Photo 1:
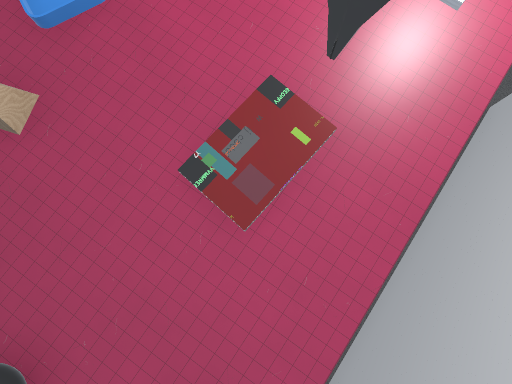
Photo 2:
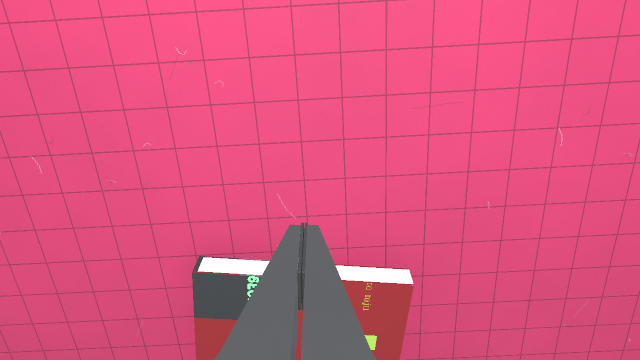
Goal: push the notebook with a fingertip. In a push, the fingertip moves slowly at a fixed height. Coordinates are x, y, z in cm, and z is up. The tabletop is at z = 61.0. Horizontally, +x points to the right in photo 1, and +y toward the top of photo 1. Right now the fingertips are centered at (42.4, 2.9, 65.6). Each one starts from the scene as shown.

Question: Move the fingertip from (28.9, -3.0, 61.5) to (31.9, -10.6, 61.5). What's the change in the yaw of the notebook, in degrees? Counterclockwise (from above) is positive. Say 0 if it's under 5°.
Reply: 35

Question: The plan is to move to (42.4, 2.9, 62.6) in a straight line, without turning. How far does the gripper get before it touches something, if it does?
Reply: All the way

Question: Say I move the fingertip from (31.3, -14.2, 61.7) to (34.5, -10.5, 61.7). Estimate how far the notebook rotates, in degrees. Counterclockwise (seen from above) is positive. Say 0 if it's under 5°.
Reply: 9

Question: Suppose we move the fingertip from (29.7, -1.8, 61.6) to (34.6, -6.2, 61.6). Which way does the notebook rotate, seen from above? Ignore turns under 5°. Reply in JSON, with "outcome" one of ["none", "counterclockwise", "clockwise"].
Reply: {"outcome": "counterclockwise"}

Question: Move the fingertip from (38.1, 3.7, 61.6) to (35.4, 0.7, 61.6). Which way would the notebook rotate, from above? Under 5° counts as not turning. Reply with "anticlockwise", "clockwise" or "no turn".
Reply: anticlockwise
